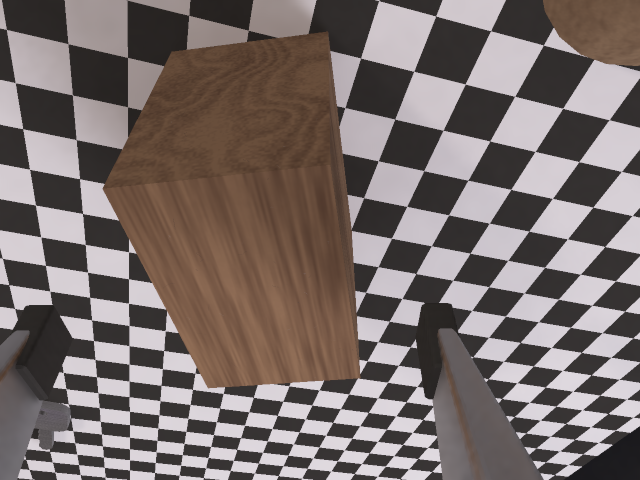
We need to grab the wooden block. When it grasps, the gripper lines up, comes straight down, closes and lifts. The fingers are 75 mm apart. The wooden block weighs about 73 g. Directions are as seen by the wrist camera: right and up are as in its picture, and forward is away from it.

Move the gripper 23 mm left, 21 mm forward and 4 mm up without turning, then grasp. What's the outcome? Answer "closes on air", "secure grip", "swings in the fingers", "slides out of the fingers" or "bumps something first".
bumps something first

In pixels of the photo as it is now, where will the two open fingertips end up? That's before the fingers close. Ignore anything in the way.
(14, 292) and (311, 291)

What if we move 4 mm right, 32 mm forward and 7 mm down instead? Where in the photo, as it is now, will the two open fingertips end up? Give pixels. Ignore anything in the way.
(138, 328) and (412, 327)
